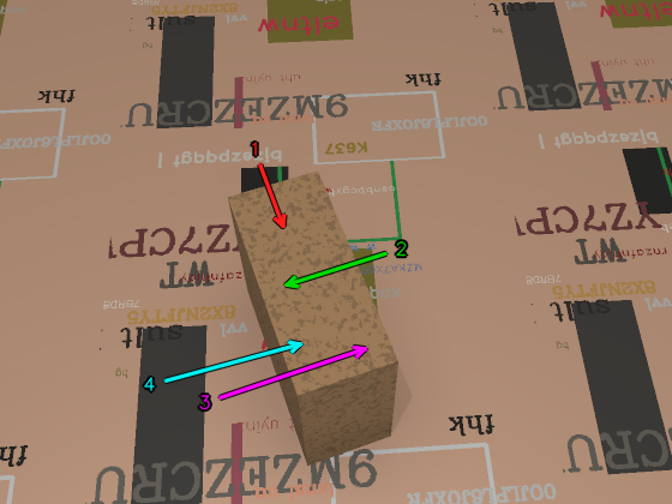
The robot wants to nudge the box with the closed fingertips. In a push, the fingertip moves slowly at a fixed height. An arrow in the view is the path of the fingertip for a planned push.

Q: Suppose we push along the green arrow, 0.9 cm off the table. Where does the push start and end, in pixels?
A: From (385, 253) to (286, 284)

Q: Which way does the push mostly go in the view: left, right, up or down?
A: left

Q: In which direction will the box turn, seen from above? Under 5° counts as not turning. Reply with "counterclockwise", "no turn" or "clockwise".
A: counterclockwise
